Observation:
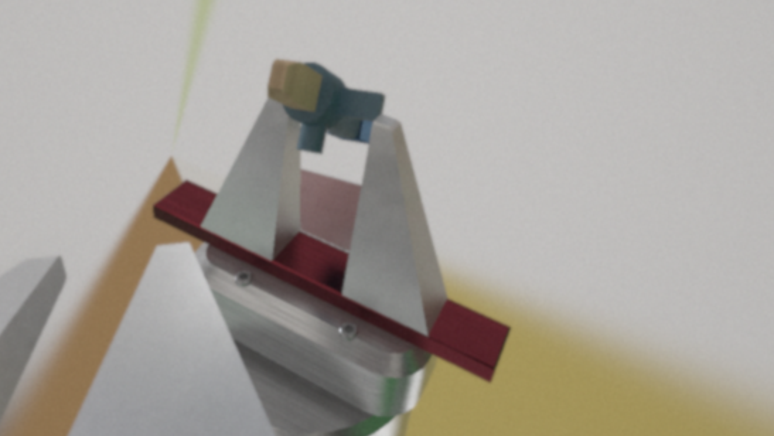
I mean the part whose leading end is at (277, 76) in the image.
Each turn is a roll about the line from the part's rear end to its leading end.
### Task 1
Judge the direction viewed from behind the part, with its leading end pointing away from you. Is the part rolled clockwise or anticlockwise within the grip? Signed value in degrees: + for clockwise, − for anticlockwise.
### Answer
11
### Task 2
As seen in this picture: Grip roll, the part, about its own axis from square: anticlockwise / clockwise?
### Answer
Anticlockwise
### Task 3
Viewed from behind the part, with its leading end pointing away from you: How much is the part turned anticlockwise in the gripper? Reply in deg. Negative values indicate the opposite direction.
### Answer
-11
